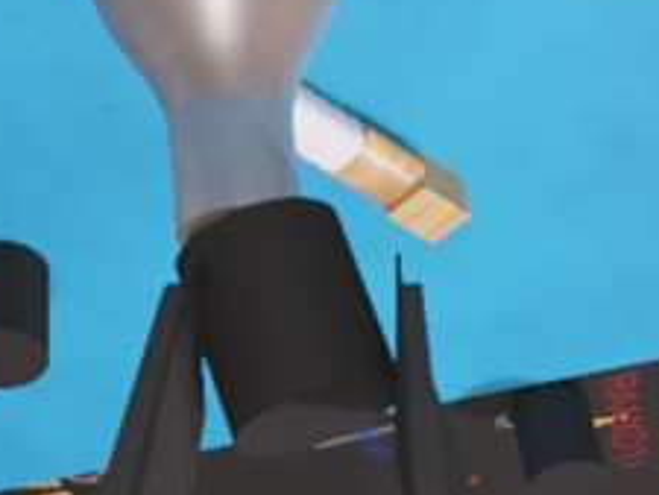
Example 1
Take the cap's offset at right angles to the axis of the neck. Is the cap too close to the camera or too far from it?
Too close
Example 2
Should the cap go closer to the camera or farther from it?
Farther
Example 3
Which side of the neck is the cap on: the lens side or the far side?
the lens side
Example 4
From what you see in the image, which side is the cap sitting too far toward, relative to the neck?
The right
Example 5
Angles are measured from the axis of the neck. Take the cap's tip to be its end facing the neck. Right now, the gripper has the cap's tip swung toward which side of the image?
Left
